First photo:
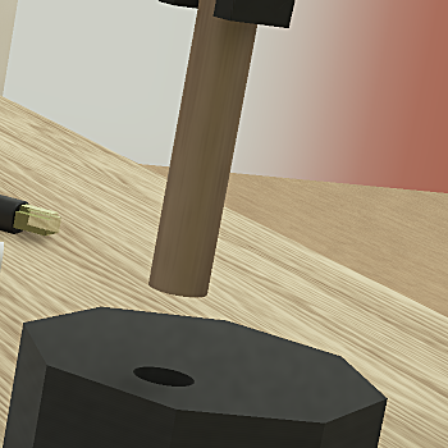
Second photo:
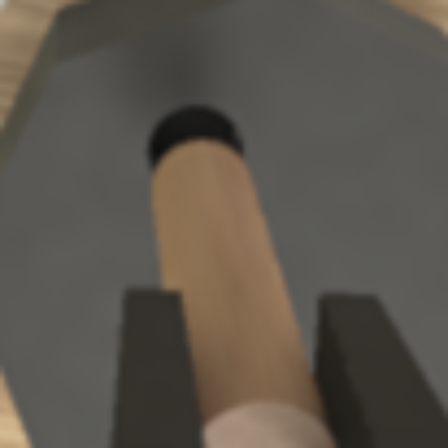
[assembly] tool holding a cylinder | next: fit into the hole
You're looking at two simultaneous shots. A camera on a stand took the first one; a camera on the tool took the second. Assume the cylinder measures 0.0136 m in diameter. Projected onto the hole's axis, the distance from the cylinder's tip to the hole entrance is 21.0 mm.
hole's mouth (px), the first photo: (163, 376)
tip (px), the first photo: (177, 289)
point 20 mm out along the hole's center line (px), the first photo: (179, 292)
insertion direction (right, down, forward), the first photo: [-0.19, 0.96, 0.18]
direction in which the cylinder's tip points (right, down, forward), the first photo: [-0.19, 0.96, 0.18]
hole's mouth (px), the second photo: (195, 152)
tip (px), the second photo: (201, 190)
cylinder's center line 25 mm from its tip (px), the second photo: (215, 254)
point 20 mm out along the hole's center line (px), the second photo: (204, 195)
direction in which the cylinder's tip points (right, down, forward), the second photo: [0.03, -0.38, 0.92]
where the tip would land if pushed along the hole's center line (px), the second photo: (191, 145)
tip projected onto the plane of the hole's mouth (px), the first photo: (161, 377)

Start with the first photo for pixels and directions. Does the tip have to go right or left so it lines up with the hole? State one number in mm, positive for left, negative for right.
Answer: -0.4

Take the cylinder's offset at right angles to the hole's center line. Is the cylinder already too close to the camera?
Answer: Yes

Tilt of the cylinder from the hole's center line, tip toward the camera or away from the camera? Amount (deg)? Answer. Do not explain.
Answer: 0.0°

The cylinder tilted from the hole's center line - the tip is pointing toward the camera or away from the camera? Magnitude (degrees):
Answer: 0.0°
